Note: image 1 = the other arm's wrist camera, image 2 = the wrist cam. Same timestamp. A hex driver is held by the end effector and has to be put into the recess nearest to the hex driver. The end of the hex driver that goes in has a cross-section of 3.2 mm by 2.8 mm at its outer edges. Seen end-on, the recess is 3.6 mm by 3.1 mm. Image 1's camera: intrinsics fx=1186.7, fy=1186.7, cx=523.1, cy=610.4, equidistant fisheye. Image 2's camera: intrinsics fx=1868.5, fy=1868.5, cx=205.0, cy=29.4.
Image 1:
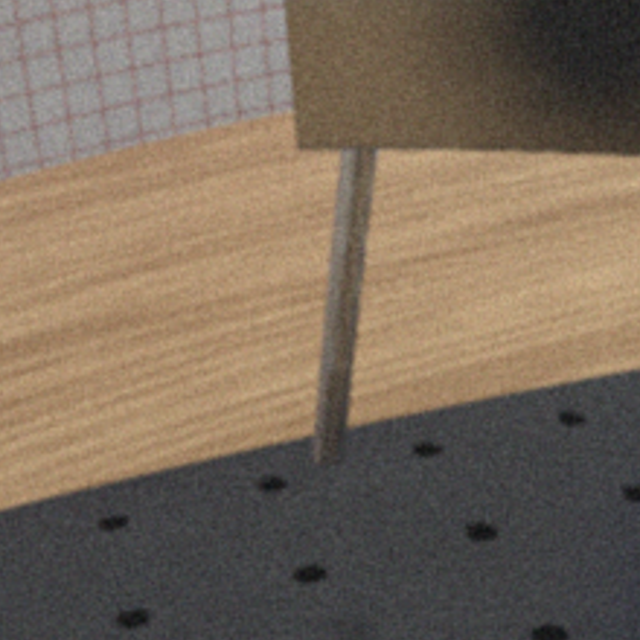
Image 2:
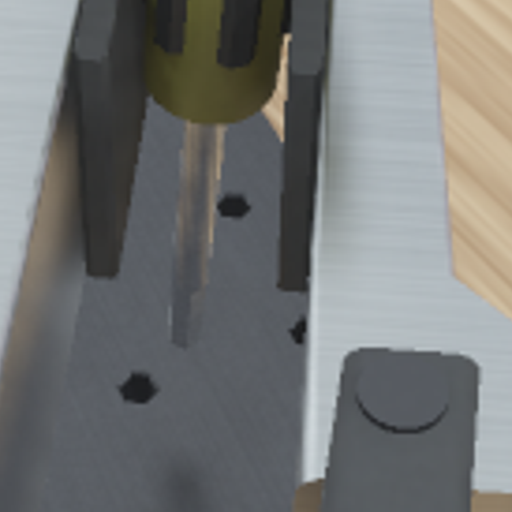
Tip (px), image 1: [328, 459]
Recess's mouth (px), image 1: [310, 572]
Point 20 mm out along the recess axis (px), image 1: [286, 398]
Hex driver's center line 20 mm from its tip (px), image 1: [346, 269]
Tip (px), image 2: [183, 335]
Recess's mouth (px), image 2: [138, 387]
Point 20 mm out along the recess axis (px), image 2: [133, 246]
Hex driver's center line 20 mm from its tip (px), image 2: [195, 213]
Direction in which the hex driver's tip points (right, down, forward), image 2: [-0.06, 0.63, 0.77]
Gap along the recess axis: 10.6 mm
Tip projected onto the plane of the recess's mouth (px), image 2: [183, 406]
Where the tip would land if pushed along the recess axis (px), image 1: [338, 546]
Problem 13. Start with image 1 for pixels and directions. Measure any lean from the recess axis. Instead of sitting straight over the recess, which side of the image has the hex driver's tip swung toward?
Left
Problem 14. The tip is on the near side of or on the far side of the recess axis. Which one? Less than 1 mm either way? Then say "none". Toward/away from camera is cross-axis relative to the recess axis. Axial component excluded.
Far side
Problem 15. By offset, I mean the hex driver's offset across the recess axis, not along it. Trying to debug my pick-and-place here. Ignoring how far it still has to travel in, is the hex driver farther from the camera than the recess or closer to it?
Farther
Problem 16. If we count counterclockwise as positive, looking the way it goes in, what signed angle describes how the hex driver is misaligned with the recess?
-15°
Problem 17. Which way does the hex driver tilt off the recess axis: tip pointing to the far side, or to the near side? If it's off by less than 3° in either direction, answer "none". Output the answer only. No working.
none
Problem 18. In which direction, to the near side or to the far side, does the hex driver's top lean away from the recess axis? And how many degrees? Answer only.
1° to the far side
